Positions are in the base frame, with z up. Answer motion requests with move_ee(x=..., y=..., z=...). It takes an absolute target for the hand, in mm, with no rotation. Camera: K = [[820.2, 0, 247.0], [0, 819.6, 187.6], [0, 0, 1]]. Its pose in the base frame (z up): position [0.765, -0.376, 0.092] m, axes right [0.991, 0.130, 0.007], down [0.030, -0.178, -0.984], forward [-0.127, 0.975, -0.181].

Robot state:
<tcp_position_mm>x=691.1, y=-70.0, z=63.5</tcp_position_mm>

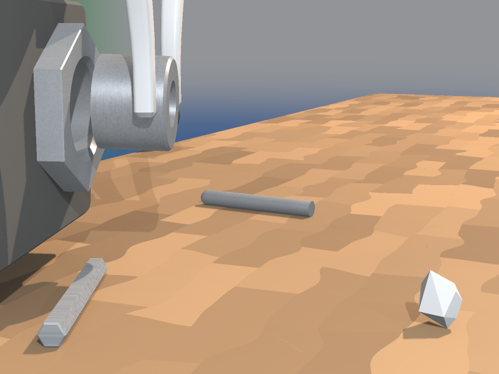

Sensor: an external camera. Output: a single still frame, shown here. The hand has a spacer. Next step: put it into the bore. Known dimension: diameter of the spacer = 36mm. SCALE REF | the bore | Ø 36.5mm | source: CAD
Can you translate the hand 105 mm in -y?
move_ee(x=691.1, y=-175.0, z=63.5)
